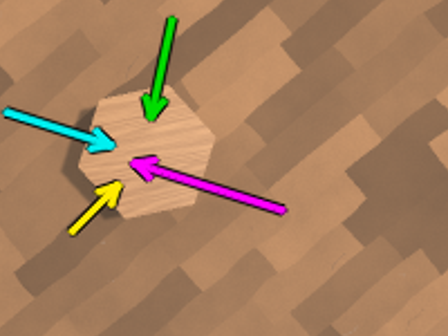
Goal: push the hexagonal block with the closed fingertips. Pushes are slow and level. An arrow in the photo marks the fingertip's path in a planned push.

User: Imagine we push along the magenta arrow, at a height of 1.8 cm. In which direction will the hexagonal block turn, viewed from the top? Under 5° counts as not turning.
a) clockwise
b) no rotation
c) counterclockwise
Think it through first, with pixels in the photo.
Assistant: The push goes from [282, 210] to [135, 163].
In the photo, it goes mostly left.
The center of mass is at [143, 154].
The push's line passes below the center of mass.
Pushing left, below the center of mass, turns it clockwise.
Answer: a
